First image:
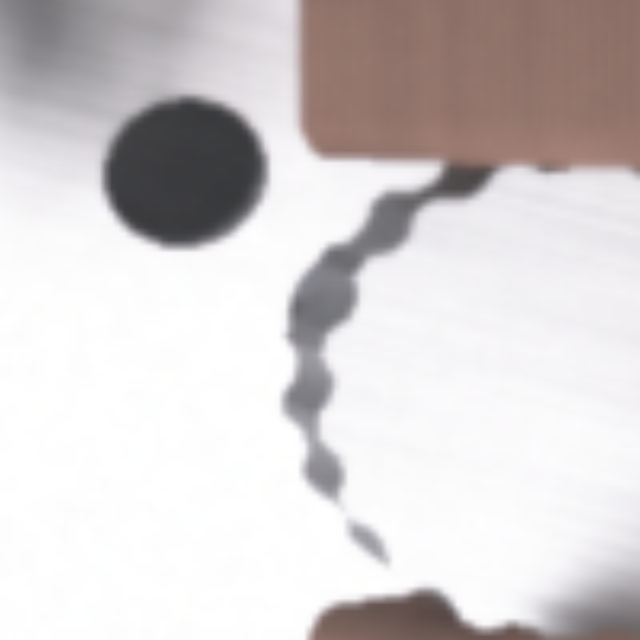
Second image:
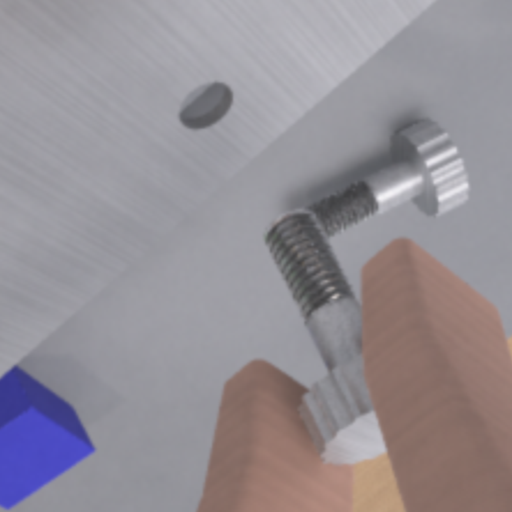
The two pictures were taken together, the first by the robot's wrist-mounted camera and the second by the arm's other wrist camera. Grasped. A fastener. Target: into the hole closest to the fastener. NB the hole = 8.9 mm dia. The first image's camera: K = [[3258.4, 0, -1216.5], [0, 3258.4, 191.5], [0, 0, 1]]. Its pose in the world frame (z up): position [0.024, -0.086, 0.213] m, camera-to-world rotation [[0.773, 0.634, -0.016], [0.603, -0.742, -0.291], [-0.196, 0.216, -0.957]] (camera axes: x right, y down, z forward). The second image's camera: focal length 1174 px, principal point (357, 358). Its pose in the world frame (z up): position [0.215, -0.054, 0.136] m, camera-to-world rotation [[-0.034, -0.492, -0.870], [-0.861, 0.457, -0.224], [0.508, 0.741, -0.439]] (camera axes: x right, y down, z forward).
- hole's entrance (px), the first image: (185, 173)
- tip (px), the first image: (369, 316)
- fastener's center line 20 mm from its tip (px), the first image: (491, 365)
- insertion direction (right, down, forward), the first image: [0.20, -0.22, 0.96]
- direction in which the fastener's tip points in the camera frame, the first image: [0.21, -0.07, 0.97]
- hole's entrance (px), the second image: (206, 106)
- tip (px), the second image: (288, 226)
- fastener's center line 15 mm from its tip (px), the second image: (334, 316)
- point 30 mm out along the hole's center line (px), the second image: (304, 246)
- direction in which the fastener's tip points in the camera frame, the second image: [-0.42, -0.83, 0.36]
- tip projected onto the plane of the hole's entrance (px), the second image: (197, 95)
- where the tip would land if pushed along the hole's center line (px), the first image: (237, 193)
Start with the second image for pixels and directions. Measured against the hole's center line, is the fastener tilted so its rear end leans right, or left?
left
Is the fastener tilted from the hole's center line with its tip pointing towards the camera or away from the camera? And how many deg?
4° towards
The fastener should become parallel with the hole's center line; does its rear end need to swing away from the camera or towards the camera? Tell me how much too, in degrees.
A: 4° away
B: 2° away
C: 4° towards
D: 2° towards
C
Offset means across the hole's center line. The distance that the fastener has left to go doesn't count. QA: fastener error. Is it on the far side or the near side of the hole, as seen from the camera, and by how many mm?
Near side, 3 mm
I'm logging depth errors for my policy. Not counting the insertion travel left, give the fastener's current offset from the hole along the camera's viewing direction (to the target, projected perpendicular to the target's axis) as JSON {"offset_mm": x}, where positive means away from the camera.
{"offset_mm": -3}
